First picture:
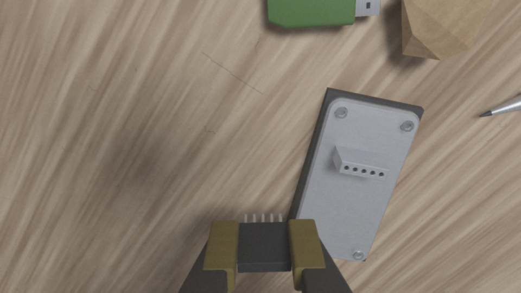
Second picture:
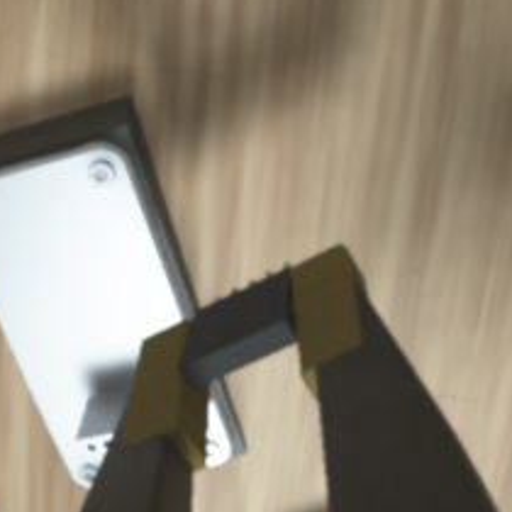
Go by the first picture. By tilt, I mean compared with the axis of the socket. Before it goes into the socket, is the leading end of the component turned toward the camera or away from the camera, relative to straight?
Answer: toward

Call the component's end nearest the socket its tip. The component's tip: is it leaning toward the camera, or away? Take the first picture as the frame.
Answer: toward

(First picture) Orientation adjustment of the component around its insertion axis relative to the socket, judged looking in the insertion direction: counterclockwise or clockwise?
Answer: clockwise

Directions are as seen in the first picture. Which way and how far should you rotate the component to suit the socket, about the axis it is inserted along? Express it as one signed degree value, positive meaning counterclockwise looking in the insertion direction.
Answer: -13°

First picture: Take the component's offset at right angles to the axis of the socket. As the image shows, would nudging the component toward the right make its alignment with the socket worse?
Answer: No

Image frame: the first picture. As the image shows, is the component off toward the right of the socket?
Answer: No

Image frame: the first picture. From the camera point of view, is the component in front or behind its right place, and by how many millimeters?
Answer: Behind, 10.1 mm
